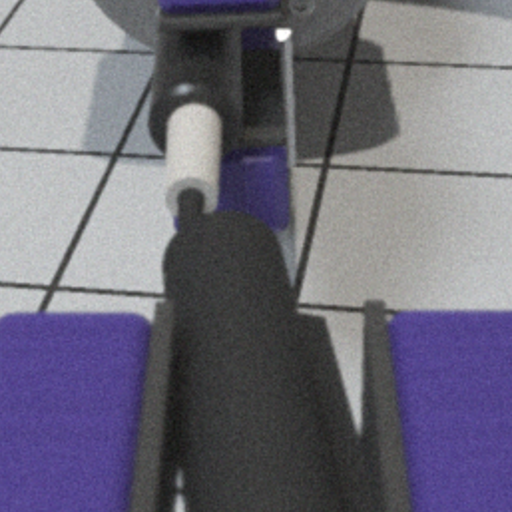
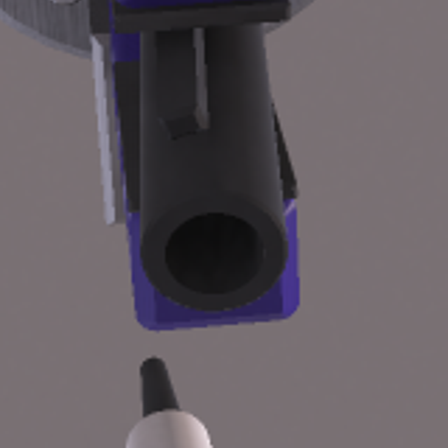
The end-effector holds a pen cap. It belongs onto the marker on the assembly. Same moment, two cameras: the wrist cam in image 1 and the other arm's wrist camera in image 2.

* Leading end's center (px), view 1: (222, 262)
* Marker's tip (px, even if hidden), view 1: (188, 254)
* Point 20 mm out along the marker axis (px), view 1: (181, 398)
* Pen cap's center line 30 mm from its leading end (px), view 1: (261, 490)
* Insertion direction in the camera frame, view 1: [-0.02, -0.45, 0.89]
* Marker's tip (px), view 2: (153, 368)
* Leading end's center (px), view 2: (214, 254)
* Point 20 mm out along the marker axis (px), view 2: (127, 232)
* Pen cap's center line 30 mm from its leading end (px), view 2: (203, 55)
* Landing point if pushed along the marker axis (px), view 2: (231, 316)
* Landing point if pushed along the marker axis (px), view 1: (223, 205)
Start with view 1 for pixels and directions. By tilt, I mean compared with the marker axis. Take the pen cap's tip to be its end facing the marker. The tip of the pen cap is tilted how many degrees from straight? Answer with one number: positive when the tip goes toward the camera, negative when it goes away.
-6.1°
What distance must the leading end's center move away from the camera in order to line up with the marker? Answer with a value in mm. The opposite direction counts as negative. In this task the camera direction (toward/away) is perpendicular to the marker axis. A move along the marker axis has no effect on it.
6
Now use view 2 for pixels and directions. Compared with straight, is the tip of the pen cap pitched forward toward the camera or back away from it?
The tip is pitched back away from the camera.
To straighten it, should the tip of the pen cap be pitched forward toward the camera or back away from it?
The tip should be pitched forward toward the camera.
